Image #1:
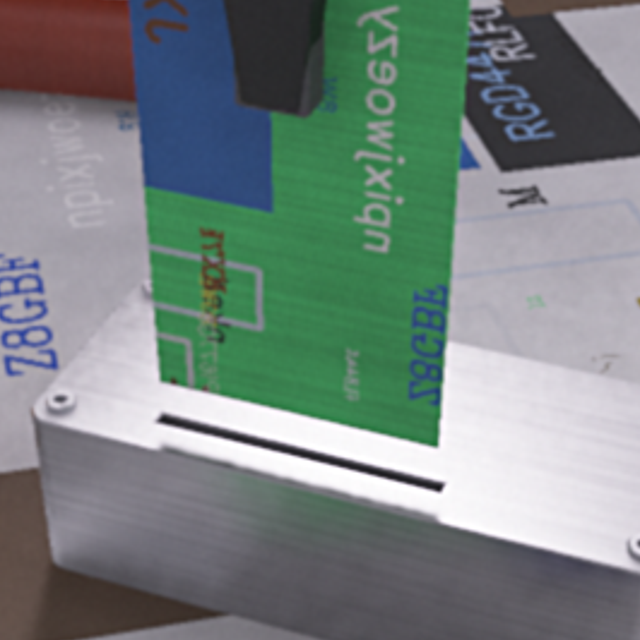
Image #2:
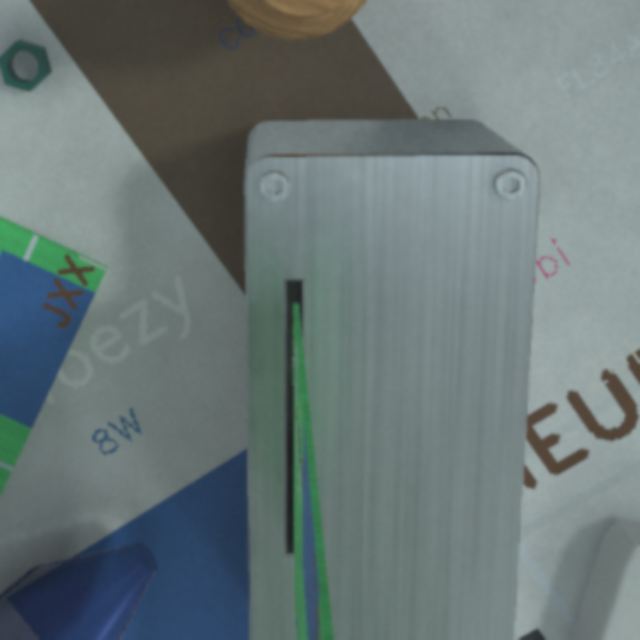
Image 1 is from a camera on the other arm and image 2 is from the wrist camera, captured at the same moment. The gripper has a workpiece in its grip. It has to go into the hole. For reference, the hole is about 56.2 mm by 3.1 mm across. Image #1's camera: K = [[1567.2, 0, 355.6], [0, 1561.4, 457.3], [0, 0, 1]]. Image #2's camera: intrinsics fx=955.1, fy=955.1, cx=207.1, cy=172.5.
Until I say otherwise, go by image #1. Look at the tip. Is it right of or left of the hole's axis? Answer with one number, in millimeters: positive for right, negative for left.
0
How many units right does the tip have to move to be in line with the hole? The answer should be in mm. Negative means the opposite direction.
0
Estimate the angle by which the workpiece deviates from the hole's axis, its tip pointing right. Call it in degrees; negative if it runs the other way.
0
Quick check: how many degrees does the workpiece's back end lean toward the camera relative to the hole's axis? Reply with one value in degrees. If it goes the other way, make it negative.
0
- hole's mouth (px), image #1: [297, 451]
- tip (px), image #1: [296, 414]
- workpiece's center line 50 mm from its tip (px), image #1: [294, 170]
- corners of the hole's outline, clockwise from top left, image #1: [161, 412], [445, 482], [440, 493], [154, 421]
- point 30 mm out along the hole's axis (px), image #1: [295, 317]
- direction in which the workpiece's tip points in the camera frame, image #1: [-0.02, 0.77, 0.64]
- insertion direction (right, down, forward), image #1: [-0.02, 0.77, 0.64]
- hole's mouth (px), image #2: [294, 423]
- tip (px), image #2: [296, 444]
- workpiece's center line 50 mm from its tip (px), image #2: [308, 632]
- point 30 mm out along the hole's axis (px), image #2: [300, 510]
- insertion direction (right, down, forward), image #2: [0.06, -0.21, 0.98]
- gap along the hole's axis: 9 mm
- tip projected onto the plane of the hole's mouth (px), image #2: [294, 422]
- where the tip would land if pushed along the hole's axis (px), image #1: [296, 451]
